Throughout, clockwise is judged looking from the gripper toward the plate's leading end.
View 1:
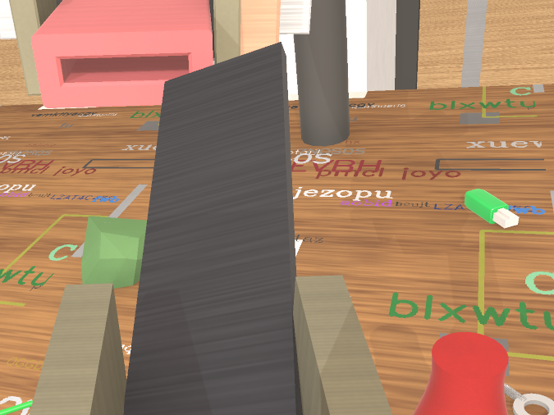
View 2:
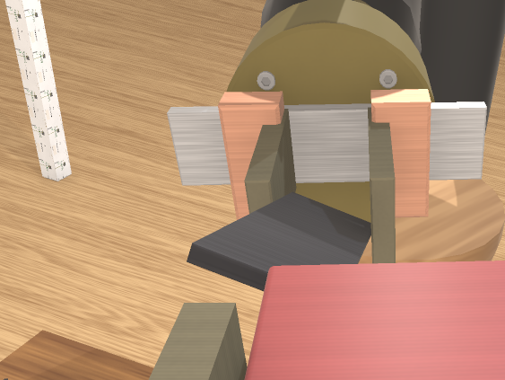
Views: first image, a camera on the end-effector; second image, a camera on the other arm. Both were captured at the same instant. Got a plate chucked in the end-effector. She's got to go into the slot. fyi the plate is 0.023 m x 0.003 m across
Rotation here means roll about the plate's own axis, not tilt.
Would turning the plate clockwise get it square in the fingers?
yes
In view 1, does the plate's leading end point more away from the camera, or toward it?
away
